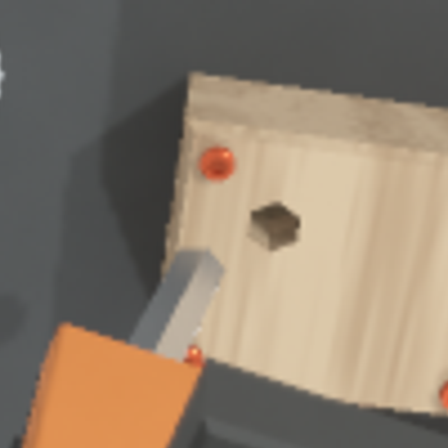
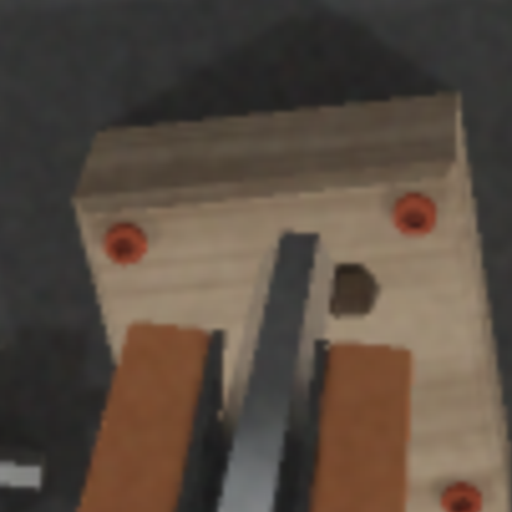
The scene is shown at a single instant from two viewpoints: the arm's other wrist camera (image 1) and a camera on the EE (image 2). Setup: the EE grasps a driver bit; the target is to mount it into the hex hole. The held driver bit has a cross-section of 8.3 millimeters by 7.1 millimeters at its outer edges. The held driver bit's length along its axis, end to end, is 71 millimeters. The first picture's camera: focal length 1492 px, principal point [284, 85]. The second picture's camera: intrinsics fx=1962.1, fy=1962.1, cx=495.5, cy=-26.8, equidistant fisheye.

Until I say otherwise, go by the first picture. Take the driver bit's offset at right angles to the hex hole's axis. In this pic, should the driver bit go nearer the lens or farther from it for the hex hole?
Nearer
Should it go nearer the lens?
Yes
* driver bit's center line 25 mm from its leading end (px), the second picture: [281, 349]
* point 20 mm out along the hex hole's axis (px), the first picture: [274, 298]
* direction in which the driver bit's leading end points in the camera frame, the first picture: [0.17, -0.33, 0.93]
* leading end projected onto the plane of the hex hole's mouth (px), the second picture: [304, 217]
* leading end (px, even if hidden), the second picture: [298, 261]
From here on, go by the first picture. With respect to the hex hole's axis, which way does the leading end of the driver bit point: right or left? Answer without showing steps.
right
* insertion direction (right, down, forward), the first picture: [-0.01, -0.40, 0.92]
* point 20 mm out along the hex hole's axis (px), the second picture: [336, 389]
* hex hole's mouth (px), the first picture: [273, 227]
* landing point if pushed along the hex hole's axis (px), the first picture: [201, 237]
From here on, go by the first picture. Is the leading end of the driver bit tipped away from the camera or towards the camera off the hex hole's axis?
away
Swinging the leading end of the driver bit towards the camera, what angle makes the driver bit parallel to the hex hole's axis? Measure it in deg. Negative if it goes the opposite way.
4
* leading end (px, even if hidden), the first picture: [198, 269]
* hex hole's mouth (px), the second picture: [346, 290]
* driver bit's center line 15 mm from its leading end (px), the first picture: [172, 319]
